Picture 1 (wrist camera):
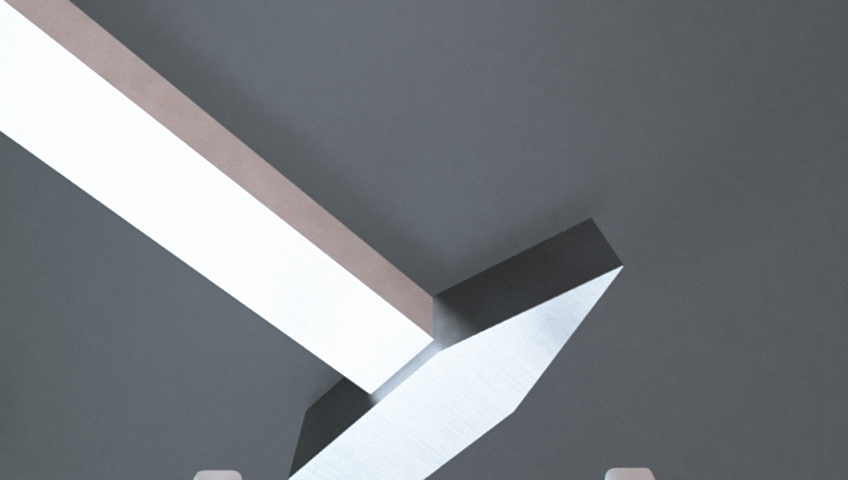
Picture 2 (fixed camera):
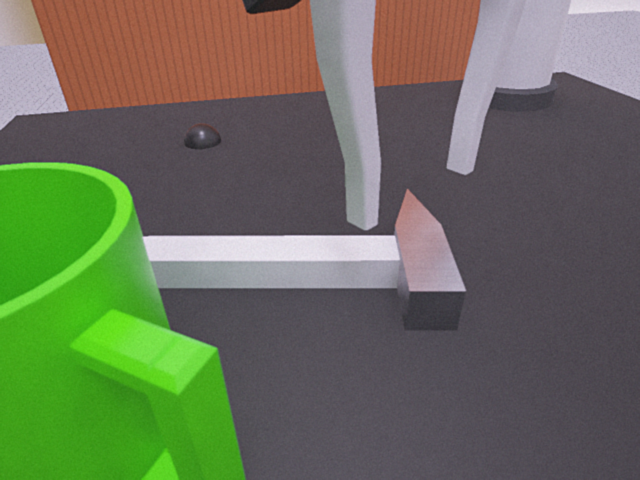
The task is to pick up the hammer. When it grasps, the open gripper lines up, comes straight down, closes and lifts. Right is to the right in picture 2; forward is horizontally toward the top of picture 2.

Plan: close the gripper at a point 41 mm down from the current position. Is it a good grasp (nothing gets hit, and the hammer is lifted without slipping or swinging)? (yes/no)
yes
